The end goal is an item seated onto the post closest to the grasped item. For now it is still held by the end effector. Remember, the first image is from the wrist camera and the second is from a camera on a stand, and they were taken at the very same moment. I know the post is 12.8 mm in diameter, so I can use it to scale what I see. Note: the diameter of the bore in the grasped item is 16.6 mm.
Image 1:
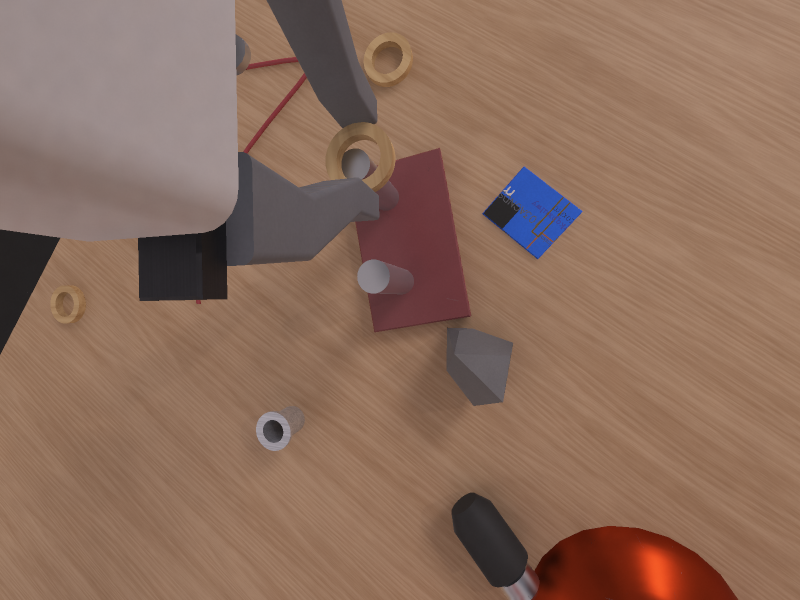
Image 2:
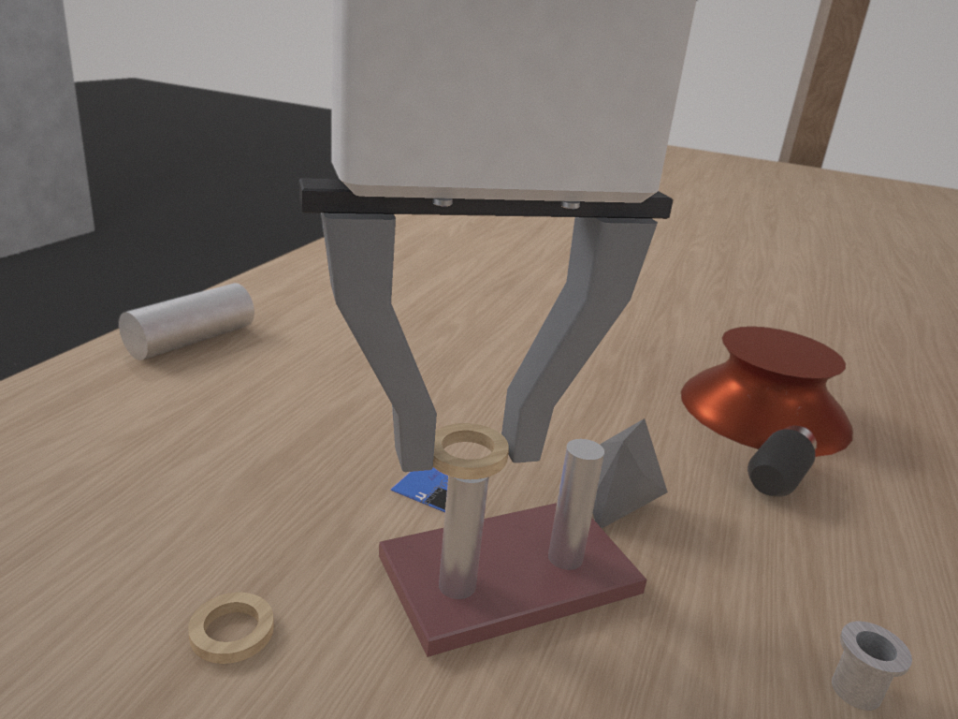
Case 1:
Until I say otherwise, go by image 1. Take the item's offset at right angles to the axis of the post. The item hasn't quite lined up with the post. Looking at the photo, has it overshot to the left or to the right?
It has overshot to the right.
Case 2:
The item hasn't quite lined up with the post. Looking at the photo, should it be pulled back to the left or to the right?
It should be pulled back to the left.
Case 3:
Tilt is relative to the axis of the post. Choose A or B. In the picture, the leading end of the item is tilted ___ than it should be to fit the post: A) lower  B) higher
A
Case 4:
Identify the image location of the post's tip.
(353, 165)
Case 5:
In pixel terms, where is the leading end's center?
(362, 162)
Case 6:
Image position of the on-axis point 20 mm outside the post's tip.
(332, 143)
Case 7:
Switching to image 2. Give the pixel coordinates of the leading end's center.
(467, 456)
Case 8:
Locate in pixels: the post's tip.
(469, 470)
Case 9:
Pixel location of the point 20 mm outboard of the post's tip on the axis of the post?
(475, 415)
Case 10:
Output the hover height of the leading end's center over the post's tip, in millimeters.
2.6
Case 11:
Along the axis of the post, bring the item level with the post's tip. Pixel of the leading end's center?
(466, 463)
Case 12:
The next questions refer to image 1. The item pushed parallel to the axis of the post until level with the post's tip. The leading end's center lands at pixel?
(364, 164)
